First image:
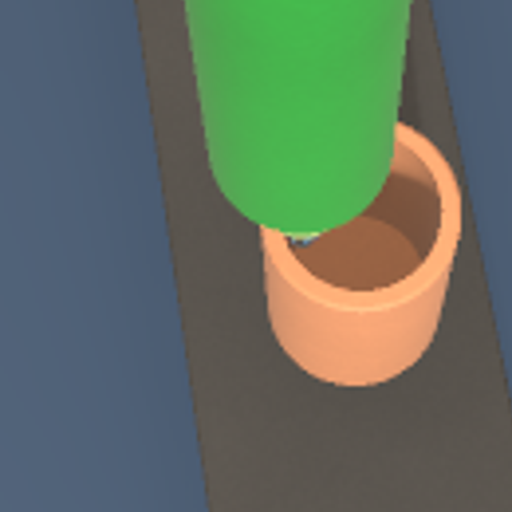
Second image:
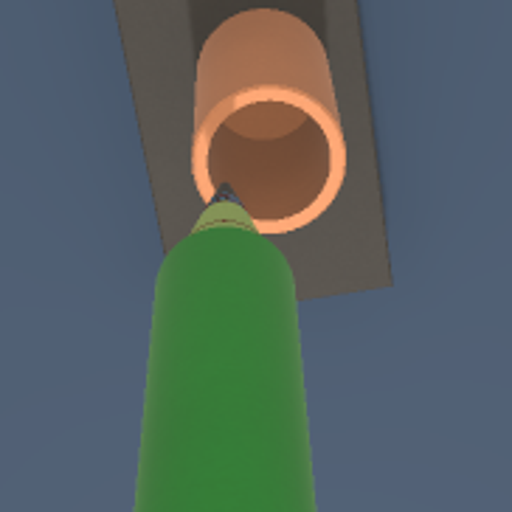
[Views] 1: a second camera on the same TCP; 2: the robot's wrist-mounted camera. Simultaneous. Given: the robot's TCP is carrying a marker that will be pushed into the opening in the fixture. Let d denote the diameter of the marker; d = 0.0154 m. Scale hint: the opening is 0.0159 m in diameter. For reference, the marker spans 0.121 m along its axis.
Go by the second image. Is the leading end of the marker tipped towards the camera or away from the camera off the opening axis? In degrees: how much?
0.0°

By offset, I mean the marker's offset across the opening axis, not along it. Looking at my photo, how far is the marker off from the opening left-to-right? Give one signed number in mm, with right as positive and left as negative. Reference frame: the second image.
-5.8 mm
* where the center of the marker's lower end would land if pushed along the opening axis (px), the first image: x=303, y=242
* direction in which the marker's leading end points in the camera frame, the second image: [0.00, -0.51, 0.86]
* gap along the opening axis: 0.6 mm
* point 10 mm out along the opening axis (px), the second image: x=270, y=188
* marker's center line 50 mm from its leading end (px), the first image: x=299, y=84

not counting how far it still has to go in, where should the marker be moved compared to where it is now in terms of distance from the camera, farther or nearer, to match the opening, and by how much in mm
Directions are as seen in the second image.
nearer, 3.0 mm

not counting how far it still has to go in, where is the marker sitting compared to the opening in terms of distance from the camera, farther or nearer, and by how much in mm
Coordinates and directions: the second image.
farther, 3.0 mm
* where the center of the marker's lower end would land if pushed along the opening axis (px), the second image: x=225, y=185
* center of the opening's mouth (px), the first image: x=360, y=210
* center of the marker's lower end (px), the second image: x=225, y=187
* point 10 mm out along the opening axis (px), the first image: x=362, y=183
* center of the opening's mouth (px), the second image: x=269, y=161
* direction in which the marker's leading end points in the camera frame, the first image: [0.00, 0.42, 0.91]
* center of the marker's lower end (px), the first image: x=302, y=240
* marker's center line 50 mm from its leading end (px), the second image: x=225, y=354
